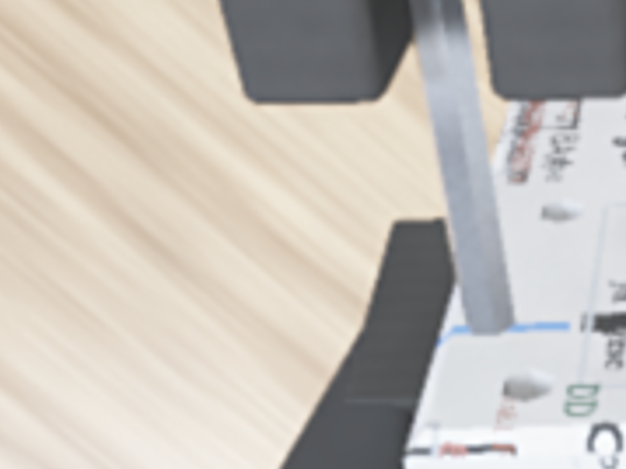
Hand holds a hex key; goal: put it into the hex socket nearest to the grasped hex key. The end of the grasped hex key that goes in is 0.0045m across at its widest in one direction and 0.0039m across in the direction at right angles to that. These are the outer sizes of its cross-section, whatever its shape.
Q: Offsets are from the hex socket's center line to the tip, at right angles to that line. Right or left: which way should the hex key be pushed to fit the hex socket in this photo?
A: It should be pushed to the right.
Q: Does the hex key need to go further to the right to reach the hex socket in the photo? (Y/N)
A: Y
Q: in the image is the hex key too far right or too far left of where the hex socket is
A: too far left
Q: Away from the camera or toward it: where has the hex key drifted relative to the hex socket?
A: Toward it
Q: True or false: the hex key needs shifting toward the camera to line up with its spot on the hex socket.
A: False
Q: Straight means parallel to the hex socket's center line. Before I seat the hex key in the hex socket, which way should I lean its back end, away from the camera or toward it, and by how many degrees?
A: Toward the camera, by 2 degrees.
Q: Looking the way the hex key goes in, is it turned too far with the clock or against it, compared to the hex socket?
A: Against it
